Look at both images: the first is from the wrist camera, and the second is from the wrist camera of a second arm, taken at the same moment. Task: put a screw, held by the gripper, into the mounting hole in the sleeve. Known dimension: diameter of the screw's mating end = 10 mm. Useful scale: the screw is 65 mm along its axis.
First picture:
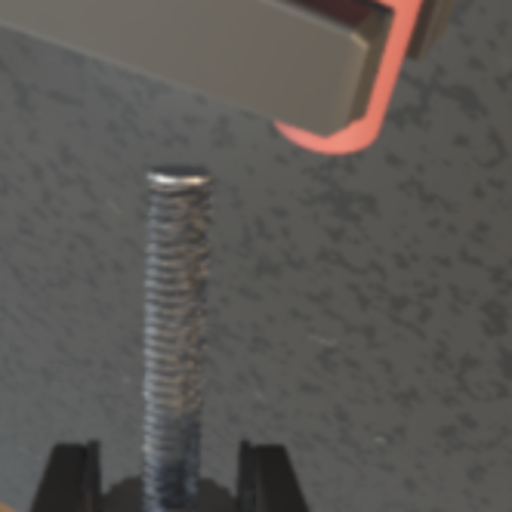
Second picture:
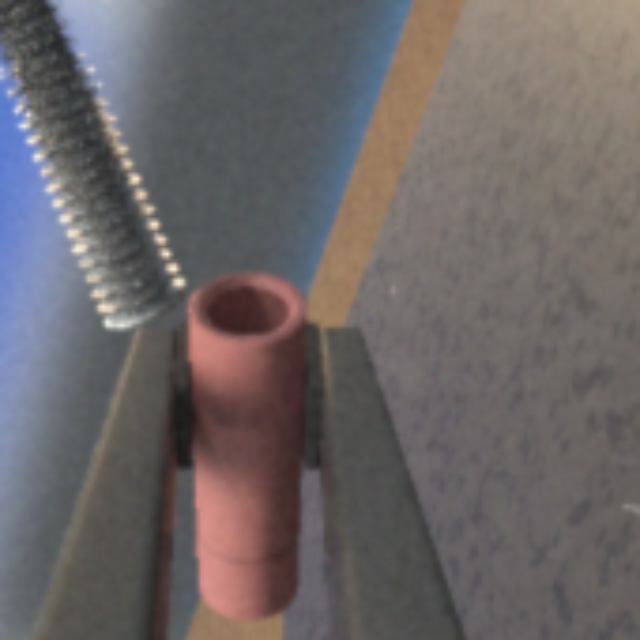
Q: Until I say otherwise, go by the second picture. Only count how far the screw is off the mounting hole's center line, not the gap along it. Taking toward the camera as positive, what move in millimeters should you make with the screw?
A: -14.7 mm
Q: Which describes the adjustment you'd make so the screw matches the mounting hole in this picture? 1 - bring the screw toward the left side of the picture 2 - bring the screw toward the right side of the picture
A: 2
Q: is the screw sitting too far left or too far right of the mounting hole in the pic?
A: too far left
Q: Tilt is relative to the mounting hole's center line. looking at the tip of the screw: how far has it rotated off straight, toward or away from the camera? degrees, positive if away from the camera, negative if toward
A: -22°
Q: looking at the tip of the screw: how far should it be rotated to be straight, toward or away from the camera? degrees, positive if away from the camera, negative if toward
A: +22°
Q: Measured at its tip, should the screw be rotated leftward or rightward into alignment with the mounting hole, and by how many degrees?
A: Leftward, 20°
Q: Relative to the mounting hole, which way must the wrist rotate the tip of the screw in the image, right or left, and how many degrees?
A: Left, 20 degrees
